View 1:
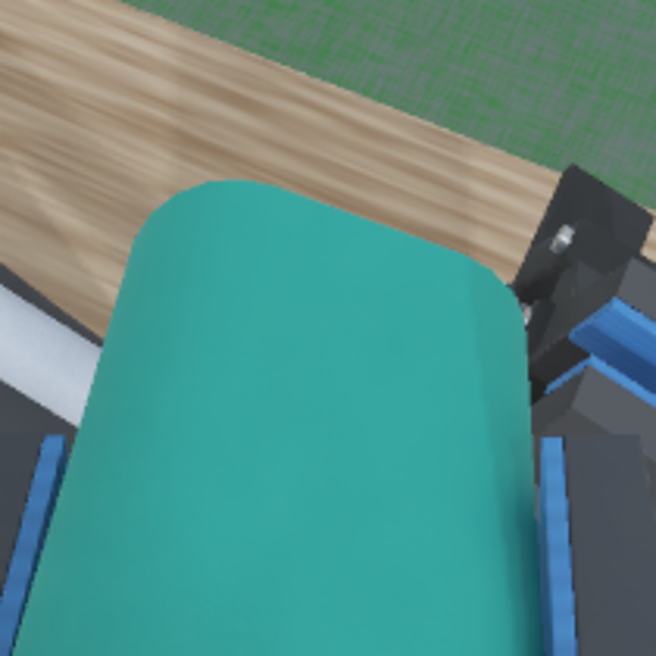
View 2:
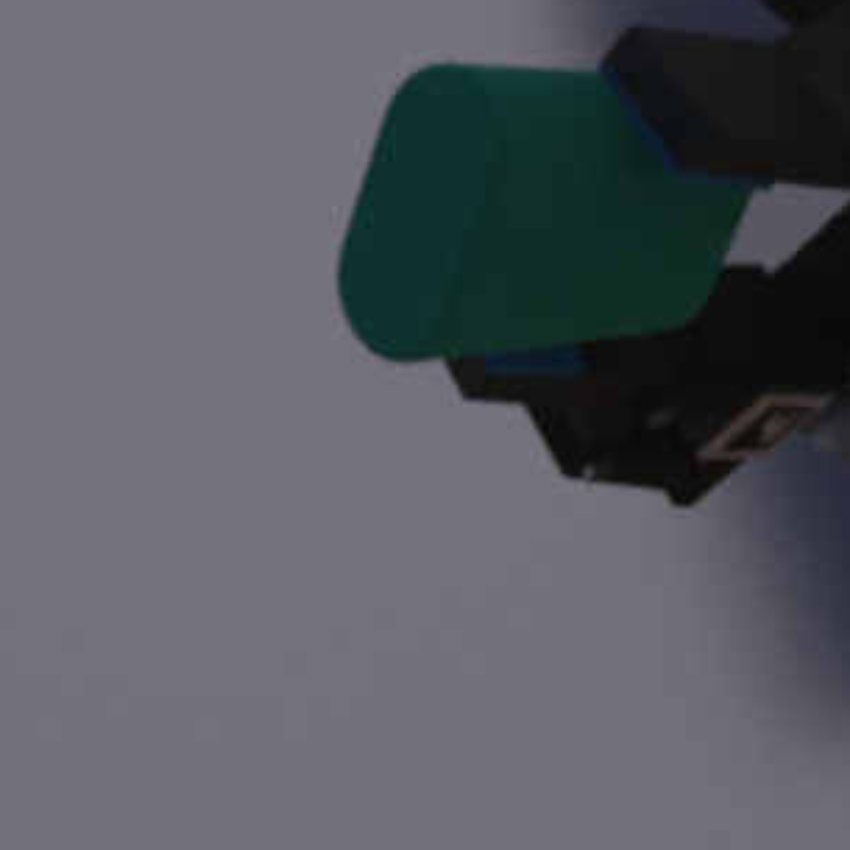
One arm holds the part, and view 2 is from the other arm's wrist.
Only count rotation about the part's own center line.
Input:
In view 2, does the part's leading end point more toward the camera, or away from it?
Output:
Toward
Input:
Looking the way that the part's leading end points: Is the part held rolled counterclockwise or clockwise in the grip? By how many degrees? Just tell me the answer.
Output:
22° clockwise
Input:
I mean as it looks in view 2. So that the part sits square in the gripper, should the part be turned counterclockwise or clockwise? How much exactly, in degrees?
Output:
22° clockwise
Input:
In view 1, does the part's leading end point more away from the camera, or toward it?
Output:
Away
